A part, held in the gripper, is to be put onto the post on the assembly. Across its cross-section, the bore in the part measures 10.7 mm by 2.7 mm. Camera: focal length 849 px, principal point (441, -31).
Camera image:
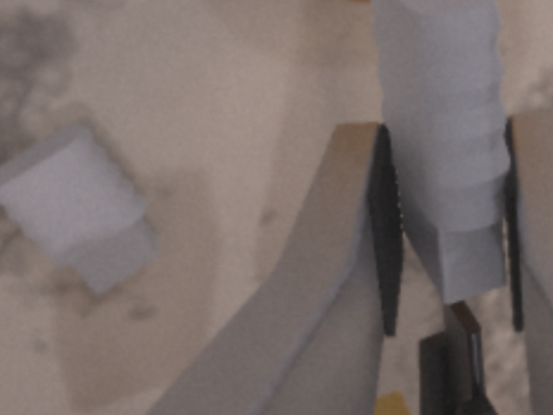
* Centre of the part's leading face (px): (452, 256)
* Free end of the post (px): (460, 308)
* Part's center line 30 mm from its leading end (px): (432, 32)
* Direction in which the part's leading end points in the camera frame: [0.08, 0.94, 0.32]
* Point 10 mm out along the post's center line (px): (454, 244)
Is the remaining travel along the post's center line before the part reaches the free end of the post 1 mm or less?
No
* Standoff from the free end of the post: 10.9 mm
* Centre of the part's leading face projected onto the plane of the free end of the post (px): (458, 328)
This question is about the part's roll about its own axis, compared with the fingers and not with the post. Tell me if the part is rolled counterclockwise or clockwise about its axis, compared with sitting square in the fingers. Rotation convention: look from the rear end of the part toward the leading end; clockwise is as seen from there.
Counterclockwise
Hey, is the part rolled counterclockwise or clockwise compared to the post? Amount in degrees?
Clockwise, 2°
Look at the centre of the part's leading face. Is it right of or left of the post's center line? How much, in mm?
Left, 0.4 mm
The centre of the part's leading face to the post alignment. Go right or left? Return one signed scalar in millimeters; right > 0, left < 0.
+0.4
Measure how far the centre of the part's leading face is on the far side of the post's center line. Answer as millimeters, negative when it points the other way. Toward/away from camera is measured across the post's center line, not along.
-3.6
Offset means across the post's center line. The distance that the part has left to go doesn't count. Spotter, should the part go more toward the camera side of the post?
No
